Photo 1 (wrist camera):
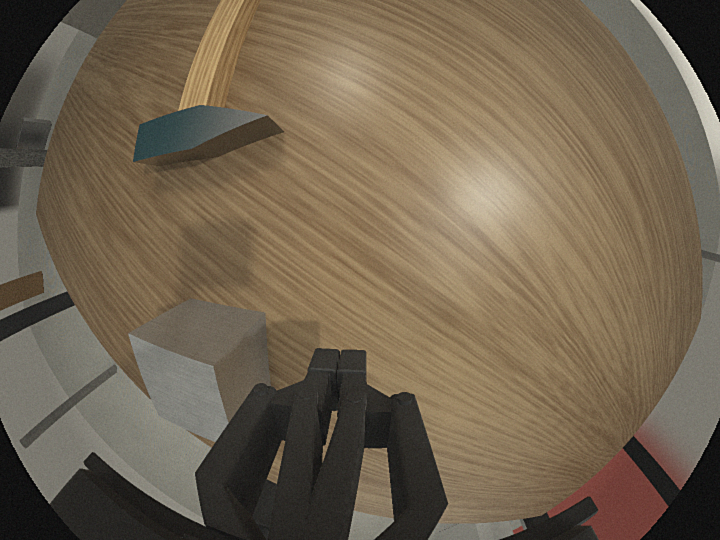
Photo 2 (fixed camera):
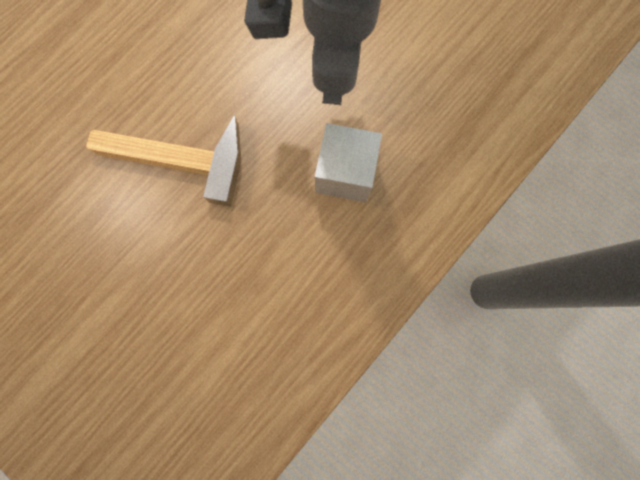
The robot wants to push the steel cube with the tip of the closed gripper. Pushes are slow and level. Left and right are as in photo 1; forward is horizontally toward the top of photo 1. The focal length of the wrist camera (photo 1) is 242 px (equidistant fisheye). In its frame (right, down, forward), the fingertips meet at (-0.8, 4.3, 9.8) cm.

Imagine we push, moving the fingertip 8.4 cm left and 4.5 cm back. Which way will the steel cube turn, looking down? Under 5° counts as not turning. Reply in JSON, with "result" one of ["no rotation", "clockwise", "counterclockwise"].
{"result": "clockwise"}

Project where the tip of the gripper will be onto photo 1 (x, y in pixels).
(209, 411)

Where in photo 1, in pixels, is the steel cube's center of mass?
(206, 367)

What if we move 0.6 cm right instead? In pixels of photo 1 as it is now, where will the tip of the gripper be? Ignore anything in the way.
(354, 369)

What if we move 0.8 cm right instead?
(358, 370)

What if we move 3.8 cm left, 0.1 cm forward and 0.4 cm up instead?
(256, 365)

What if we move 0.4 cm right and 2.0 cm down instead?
(351, 347)
